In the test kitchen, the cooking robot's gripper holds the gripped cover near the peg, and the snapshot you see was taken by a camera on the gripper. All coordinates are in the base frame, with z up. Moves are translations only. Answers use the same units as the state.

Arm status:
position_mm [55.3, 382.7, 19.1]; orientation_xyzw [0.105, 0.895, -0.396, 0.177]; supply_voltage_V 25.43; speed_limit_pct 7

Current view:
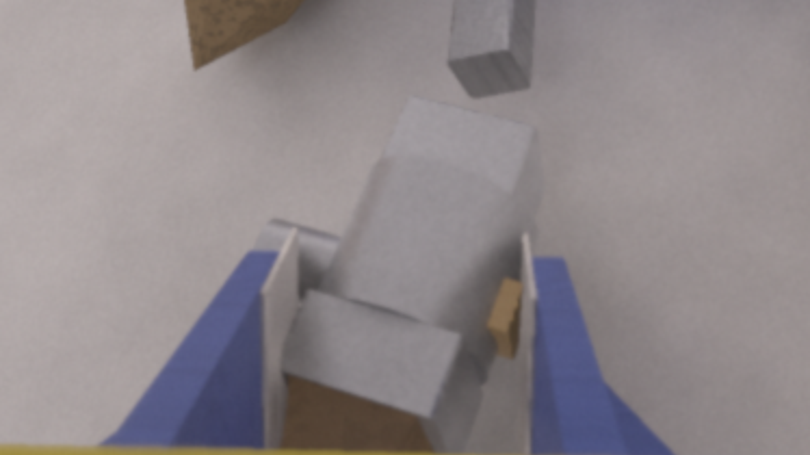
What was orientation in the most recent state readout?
[0.105, 0.895, -0.396, 0.177]

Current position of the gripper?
[55.3, 382.7, 19.1]
